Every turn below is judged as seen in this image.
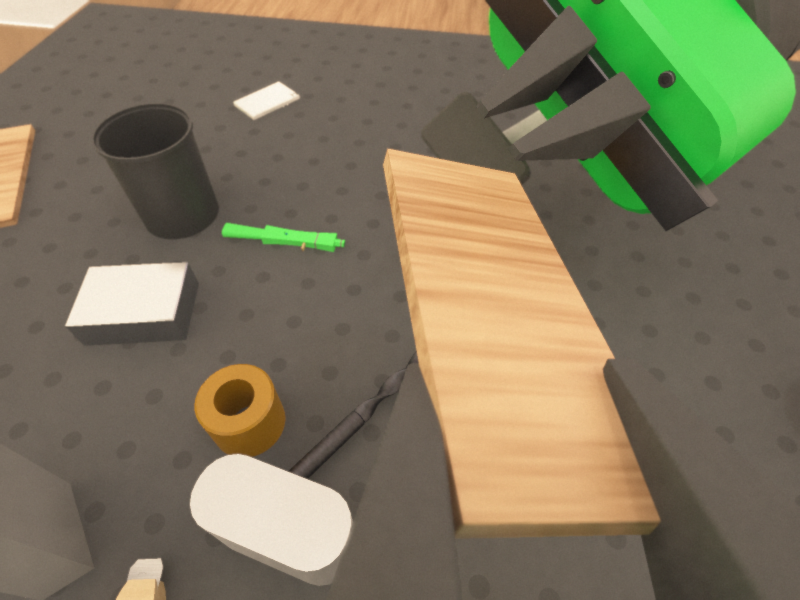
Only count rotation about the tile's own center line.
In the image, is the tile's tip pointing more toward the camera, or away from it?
away
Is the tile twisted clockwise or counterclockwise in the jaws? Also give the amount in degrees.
16° clockwise
